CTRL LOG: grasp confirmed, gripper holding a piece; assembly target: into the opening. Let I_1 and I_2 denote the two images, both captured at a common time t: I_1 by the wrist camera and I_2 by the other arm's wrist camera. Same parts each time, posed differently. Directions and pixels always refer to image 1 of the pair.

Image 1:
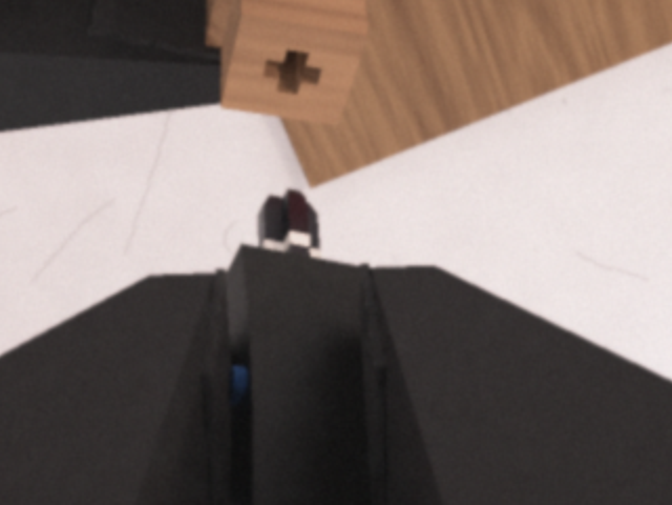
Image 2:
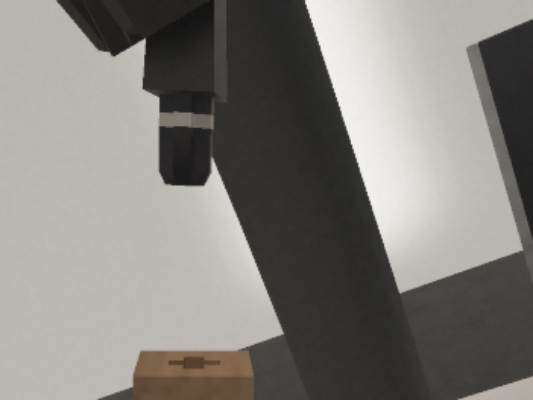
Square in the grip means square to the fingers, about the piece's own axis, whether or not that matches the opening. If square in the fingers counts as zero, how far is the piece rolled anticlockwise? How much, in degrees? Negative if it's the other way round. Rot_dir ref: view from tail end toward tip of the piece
-21
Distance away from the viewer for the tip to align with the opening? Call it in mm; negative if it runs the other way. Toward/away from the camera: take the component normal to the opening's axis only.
1
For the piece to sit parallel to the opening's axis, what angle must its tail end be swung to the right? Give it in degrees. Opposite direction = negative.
-1
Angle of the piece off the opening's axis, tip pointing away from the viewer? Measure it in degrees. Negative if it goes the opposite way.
-2
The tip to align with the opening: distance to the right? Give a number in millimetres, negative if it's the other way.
1
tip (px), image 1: [287, 202]
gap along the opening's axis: 18 mm

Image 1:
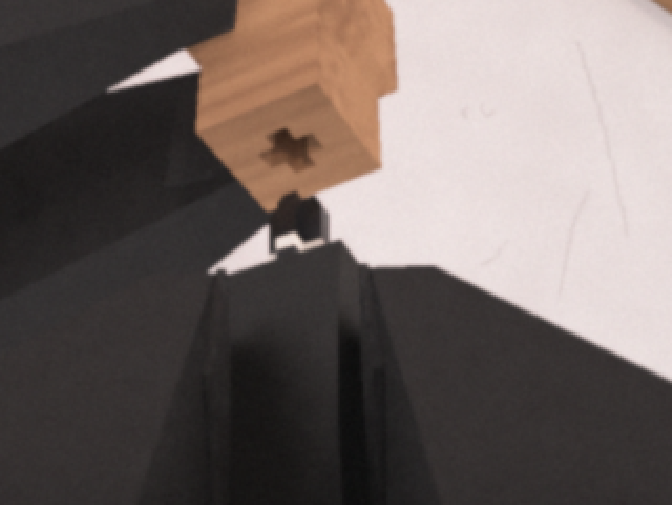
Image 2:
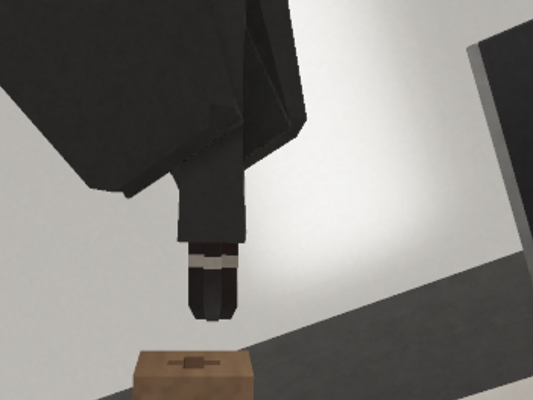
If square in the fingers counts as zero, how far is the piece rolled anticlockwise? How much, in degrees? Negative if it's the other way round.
25
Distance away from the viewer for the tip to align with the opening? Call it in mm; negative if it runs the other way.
-2
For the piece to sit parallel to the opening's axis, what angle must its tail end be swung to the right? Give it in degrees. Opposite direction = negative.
0
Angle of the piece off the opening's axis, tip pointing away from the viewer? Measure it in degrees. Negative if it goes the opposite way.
0
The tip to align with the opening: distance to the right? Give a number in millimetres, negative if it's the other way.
-1
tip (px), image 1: [299, 205]
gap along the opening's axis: 5 mm

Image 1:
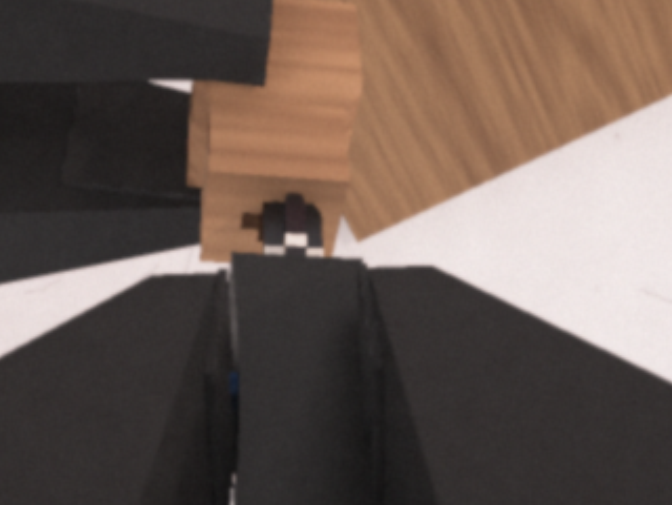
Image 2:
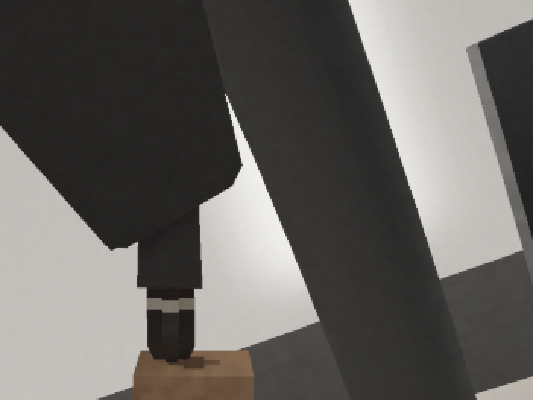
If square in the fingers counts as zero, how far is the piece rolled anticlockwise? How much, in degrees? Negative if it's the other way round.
-7
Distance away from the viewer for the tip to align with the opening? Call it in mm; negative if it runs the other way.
2
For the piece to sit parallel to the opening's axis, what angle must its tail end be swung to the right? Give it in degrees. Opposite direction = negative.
0
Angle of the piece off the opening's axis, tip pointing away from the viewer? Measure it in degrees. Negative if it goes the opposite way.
0
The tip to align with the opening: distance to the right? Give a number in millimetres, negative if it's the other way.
-2
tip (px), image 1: [291, 207]
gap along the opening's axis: 0 mm

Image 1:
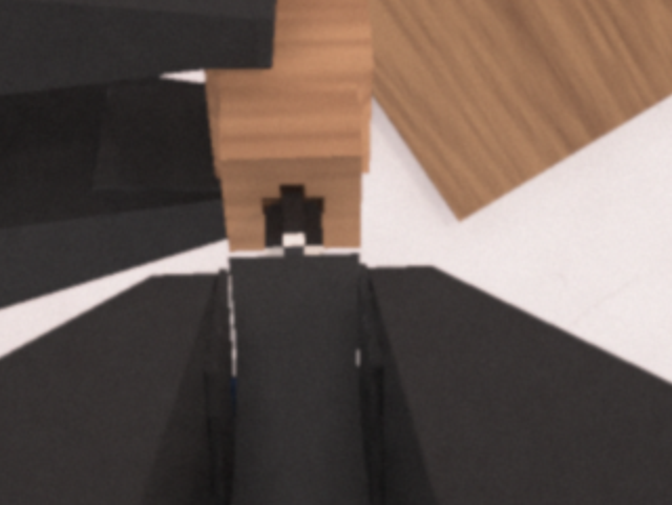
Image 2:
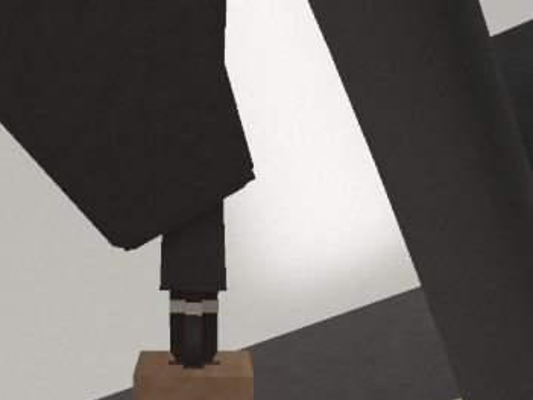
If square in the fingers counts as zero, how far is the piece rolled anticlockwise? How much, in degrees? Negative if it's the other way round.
0
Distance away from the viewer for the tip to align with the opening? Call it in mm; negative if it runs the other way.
0
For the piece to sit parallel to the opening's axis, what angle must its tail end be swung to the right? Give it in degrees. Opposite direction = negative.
0
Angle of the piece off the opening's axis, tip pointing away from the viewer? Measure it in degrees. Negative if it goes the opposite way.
0
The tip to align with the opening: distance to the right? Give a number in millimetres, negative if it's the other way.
0
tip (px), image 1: [293, 206]
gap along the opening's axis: 0 mm

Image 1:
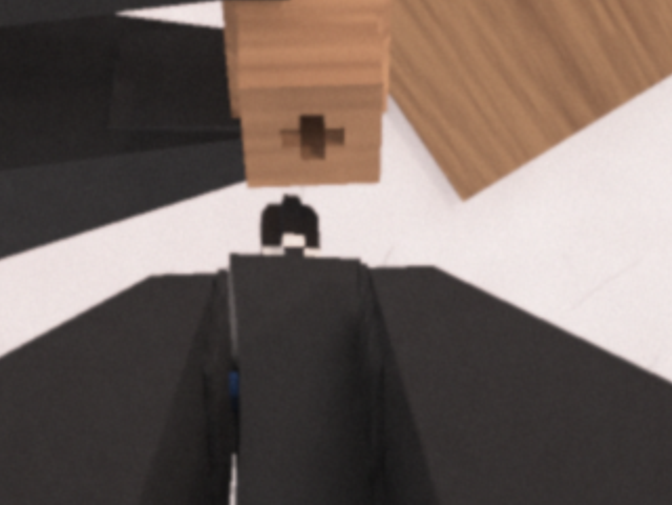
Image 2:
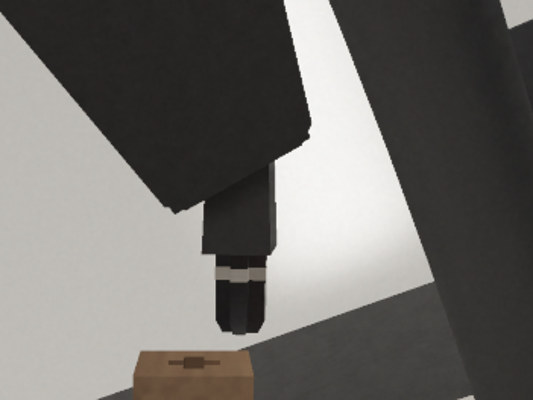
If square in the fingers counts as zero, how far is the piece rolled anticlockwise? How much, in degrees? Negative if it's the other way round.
-8
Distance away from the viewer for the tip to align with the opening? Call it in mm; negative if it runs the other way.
-5
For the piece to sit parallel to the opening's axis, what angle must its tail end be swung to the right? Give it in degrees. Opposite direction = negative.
0
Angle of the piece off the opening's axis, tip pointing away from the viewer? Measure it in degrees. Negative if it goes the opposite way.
0
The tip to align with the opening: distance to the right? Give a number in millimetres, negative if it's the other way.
2
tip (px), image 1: [288, 208]
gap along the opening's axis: 4 mm

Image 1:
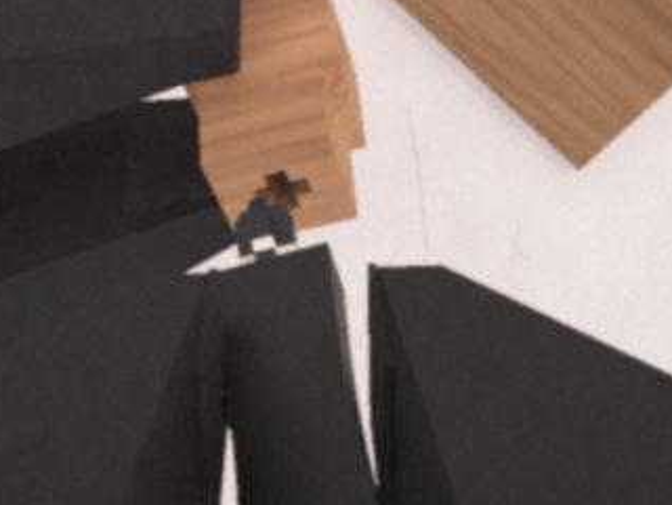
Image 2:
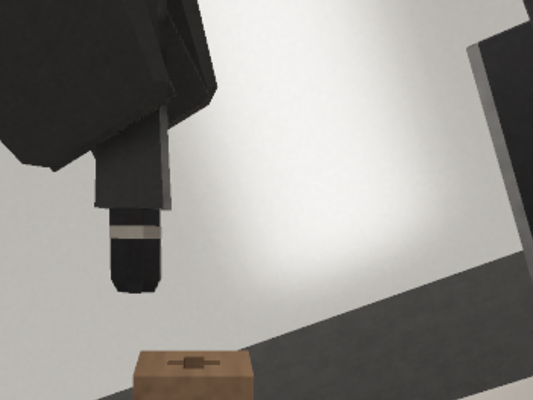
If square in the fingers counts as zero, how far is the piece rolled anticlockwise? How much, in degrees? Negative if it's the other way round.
12
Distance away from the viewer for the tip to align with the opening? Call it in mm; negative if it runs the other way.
6
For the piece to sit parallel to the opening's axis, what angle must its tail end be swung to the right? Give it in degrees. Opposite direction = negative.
-5
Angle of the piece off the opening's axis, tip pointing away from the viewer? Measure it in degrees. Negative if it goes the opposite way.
1
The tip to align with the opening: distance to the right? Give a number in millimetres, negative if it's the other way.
2
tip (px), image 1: [262, 211]
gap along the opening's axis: 8 mm
